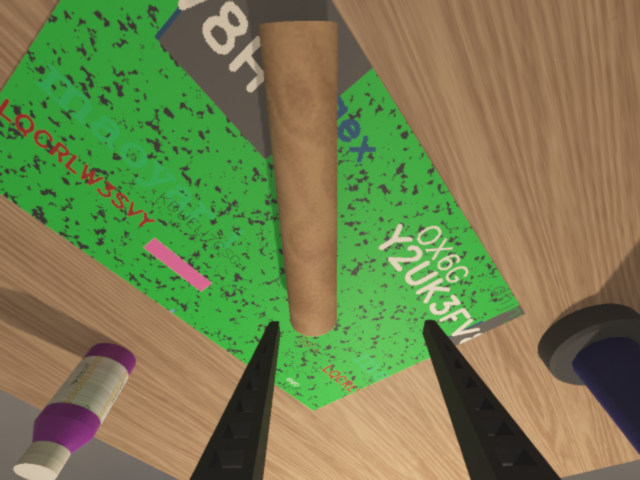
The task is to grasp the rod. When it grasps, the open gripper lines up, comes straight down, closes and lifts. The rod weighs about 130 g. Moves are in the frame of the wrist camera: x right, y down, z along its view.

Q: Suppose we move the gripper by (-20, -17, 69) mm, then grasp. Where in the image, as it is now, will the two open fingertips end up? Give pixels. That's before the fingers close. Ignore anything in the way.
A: (264, 273) and (361, 272)

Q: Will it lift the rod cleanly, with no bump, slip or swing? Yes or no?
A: No
